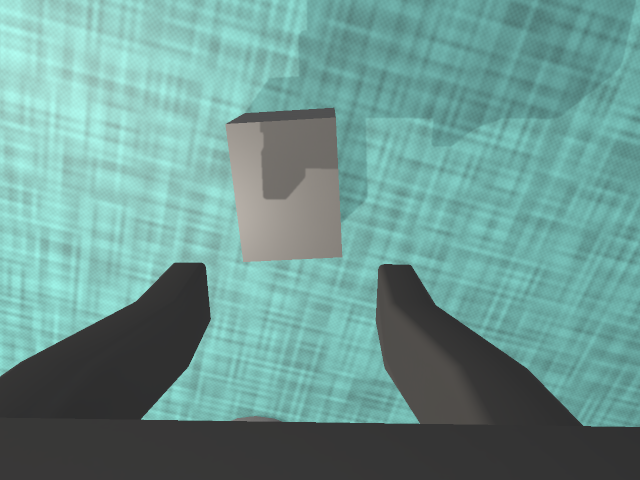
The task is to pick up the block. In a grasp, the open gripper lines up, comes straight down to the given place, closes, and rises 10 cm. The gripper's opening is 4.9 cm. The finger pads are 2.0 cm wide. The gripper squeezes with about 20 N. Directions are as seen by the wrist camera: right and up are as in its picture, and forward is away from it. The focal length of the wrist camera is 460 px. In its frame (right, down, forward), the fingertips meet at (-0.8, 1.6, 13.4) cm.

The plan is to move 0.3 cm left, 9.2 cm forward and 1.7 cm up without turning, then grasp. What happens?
It's held firmly, and lifts cleanly.
